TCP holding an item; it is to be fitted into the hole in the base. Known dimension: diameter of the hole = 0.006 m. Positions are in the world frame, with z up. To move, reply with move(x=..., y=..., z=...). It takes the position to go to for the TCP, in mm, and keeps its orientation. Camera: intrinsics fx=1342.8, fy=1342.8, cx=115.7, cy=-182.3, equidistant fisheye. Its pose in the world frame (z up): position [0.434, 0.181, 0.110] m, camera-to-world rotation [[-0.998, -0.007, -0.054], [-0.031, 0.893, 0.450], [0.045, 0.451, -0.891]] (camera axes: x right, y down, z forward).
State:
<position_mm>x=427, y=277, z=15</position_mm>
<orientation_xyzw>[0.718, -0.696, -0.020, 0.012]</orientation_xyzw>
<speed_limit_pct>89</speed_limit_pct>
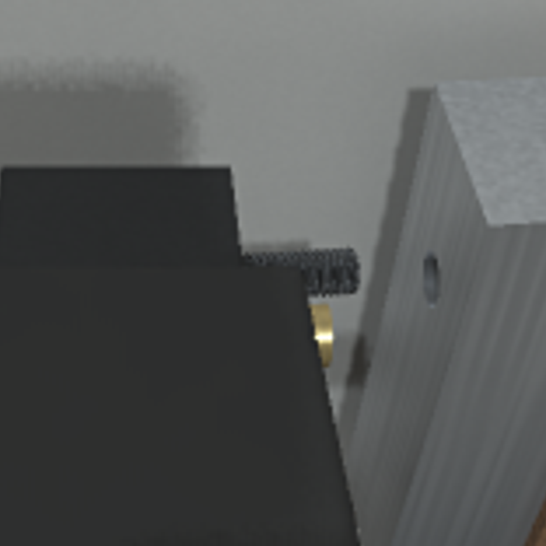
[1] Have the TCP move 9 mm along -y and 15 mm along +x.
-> move(x=442, y=268, z=15)
